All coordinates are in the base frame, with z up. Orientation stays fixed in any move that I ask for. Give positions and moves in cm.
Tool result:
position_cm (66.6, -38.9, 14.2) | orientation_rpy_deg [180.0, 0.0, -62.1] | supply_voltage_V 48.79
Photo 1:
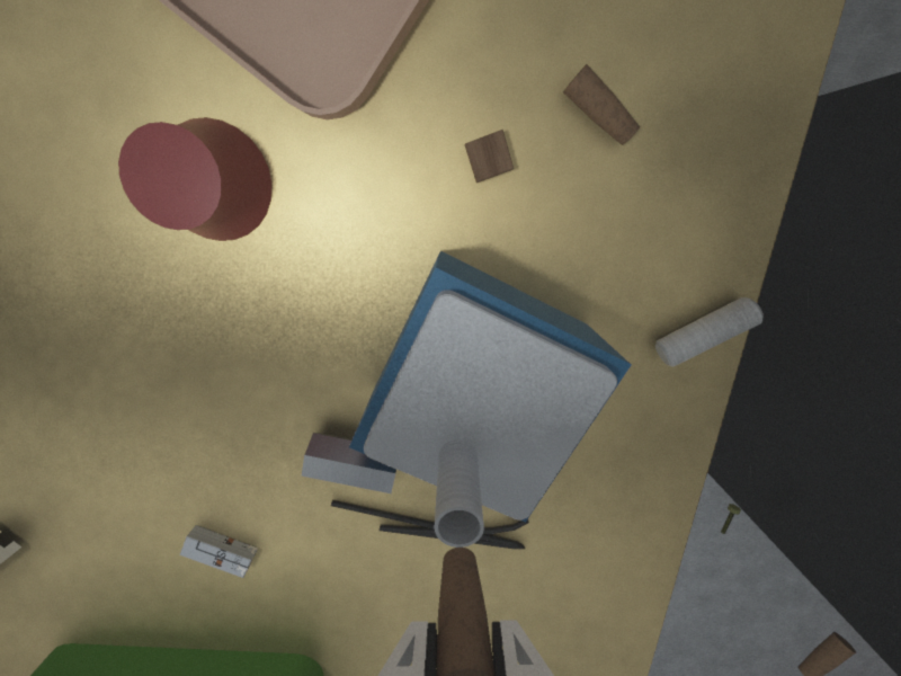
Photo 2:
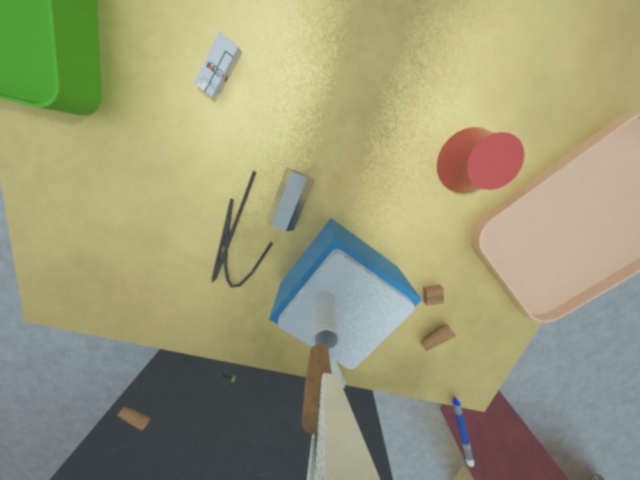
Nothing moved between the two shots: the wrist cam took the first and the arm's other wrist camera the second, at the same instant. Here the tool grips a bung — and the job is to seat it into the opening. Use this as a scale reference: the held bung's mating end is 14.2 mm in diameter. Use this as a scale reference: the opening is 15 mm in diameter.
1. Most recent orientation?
[180.0, 0.0, -62.1]

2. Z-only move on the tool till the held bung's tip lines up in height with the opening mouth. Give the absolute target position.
(66.6, -38.9, 13.2)
